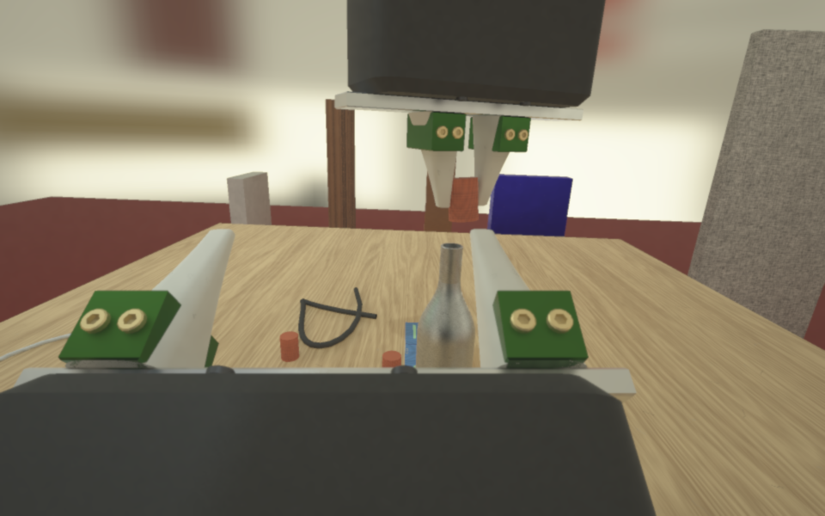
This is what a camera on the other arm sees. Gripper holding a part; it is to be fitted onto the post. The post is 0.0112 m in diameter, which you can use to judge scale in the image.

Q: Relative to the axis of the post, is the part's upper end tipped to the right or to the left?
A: Left
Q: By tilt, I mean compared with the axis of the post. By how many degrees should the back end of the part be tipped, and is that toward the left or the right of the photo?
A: 6°, toward the right.
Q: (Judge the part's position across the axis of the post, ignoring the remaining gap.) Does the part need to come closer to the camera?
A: Yes.
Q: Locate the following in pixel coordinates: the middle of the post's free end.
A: (451, 245)
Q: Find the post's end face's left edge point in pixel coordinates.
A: (440, 244)
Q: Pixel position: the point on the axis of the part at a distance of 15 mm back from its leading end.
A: (462, 191)
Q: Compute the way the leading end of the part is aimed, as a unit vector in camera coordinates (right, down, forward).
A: [0.06, 0.97, 0.24]
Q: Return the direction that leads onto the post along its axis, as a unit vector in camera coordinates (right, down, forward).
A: [-0.04, 0.95, 0.30]
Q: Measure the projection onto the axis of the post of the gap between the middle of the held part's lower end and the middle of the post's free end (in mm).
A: 9.6
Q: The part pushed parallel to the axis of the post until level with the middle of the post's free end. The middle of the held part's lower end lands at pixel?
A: (462, 236)
